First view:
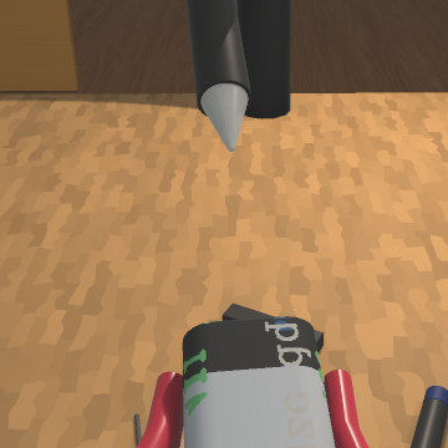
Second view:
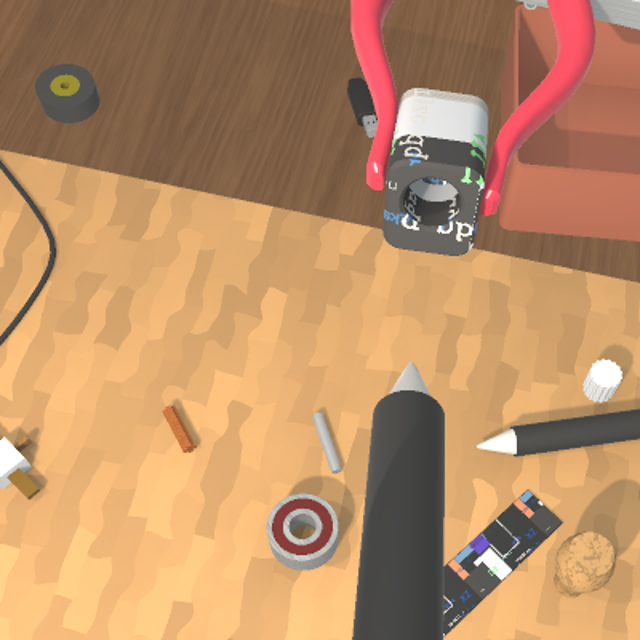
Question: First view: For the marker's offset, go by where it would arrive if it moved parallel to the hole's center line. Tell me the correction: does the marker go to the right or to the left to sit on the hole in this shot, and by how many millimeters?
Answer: To the left, 0.6 millimeters
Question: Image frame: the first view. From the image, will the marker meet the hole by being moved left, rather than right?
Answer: Yes
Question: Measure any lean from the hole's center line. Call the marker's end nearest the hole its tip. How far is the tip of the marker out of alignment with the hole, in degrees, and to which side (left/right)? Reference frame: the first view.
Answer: 2 degrees, right
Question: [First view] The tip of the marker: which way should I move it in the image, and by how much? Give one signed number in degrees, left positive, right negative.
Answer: 2°
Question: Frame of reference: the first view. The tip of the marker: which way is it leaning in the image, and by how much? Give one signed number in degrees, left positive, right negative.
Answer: -2°
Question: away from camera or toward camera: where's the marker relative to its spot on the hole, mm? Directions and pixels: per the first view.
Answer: toward camera, 3.7 mm
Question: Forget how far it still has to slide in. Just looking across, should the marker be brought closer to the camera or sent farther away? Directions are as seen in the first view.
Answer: farther away
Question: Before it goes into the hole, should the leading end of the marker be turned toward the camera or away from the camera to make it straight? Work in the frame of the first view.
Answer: toward
